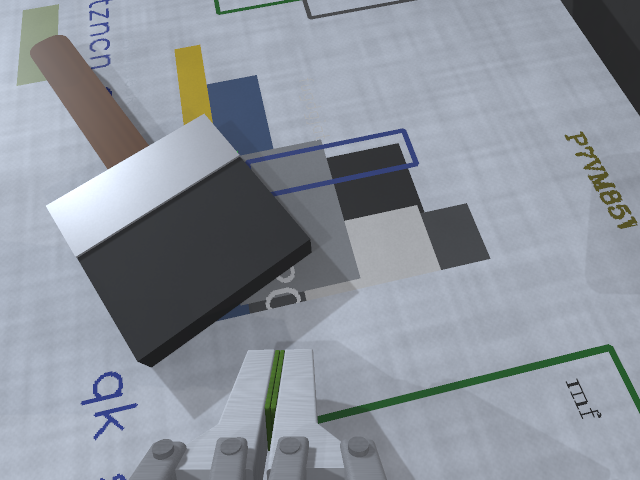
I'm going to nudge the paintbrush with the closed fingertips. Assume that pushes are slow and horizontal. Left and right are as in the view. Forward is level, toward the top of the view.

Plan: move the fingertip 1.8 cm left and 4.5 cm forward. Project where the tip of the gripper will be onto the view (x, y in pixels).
[237, 240]

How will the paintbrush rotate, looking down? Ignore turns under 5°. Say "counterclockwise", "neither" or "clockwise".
counterclockwise
